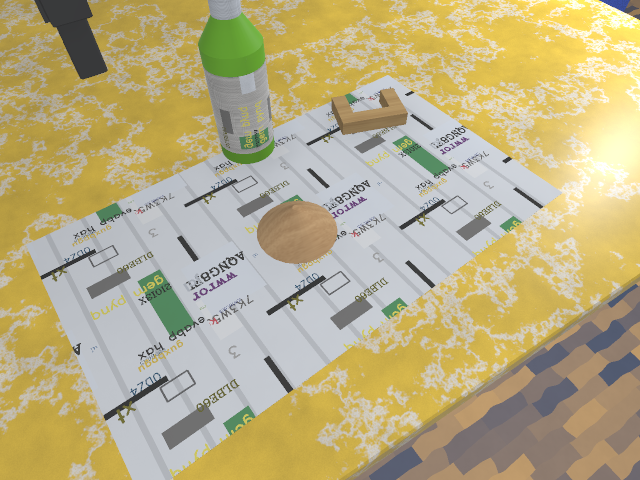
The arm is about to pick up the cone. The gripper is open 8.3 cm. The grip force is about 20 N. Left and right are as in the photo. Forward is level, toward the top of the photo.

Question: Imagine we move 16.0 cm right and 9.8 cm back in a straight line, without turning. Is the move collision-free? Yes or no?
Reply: Yes
